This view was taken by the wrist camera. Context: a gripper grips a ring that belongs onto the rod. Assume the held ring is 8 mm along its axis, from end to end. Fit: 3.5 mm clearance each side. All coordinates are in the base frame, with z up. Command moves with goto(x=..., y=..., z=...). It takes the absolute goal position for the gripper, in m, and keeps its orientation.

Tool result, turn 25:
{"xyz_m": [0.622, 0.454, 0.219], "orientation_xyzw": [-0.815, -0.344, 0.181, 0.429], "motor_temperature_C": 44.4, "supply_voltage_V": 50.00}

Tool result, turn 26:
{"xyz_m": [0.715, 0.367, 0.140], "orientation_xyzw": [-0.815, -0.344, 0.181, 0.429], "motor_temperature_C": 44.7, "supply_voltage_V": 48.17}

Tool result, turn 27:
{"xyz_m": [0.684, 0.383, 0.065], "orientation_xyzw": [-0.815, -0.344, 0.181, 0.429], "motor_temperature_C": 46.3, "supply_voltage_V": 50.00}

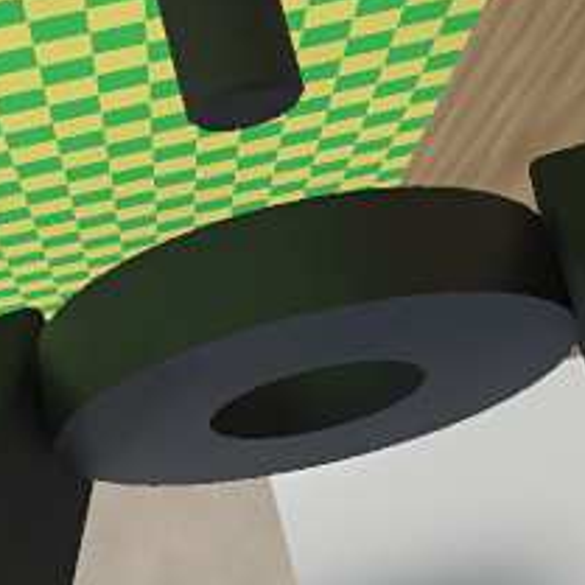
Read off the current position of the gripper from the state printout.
[0.684, 0.383, 0.065]
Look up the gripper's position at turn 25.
[0.622, 0.454, 0.219]
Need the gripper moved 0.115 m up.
goto(x=0.684, y=0.383, z=0.180)
